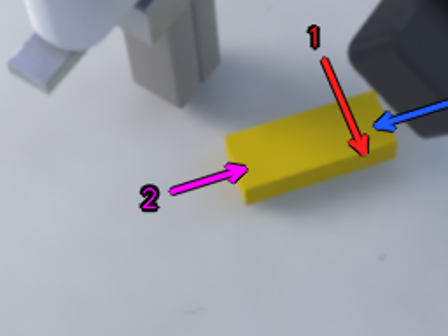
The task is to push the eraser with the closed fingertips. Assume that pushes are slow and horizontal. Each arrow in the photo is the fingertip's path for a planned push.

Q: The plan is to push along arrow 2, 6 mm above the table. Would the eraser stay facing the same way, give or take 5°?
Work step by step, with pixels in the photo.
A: The push goes from (172, 191) to (243, 169).
In the photo, it goes mostly right.
The center of mass is at (310, 147).
The push's line passes through the center of mass.
Pushing right, through the center of mass, slides it with almost no turn.
Answer: Yes
